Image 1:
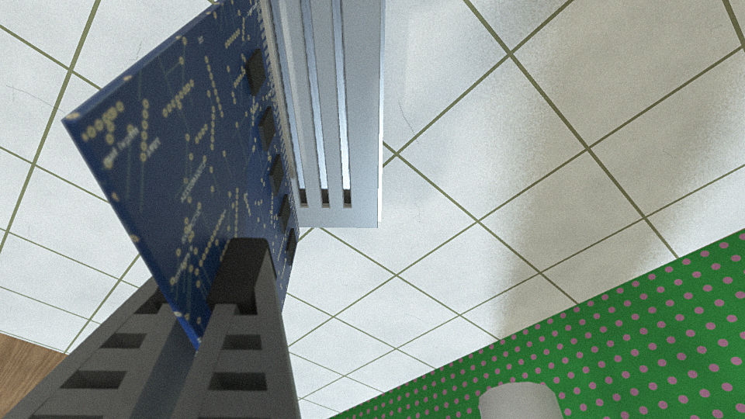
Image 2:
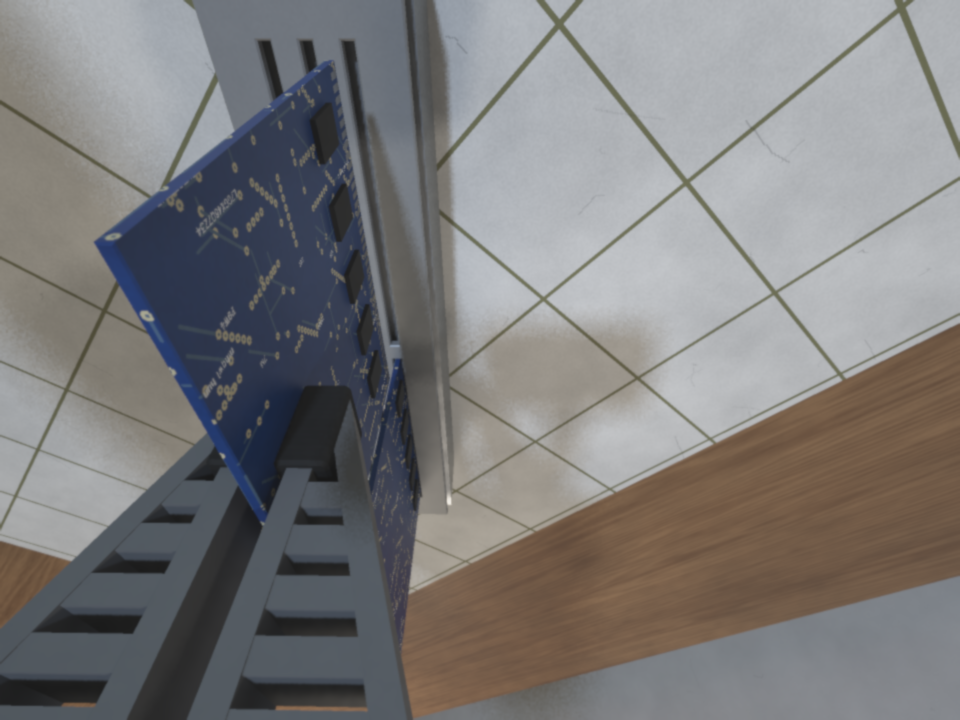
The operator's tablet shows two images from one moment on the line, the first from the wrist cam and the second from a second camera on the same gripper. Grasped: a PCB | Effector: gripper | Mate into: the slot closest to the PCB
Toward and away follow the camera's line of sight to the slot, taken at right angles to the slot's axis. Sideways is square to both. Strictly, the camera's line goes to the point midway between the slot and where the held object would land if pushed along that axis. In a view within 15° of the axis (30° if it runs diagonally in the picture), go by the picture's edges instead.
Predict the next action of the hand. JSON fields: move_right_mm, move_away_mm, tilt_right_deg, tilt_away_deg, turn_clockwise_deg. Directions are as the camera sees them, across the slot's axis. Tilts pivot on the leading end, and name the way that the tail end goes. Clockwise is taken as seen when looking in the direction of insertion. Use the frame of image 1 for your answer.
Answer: {"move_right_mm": 0.1, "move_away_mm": 0.2, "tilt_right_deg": 0, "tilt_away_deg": 0, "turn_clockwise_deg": 0}
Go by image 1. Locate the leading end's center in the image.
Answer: (280, 134)
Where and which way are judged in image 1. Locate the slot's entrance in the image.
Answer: (289, 111)
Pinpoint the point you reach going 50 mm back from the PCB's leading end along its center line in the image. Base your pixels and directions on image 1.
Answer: (231, 261)
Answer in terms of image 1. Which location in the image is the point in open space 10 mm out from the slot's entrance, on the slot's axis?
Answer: (283, 126)
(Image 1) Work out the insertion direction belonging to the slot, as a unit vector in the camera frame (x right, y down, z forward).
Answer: [0.01, -0.66, 0.75]
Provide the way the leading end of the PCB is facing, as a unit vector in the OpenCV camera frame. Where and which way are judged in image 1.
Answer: [0.01, -0.66, 0.75]
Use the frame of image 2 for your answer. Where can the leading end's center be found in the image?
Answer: (365, 256)
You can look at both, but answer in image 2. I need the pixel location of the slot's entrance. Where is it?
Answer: (376, 226)
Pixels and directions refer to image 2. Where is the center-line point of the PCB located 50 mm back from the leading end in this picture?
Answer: (305, 415)
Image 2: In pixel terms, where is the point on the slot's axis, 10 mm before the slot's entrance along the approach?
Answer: (369, 245)
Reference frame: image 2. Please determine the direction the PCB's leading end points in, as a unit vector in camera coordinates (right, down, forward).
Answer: [0.01, -0.67, 0.74]
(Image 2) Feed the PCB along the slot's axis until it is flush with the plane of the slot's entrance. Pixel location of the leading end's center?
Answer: (376, 227)
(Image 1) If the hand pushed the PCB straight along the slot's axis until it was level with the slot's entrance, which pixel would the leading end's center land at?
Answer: (289, 110)
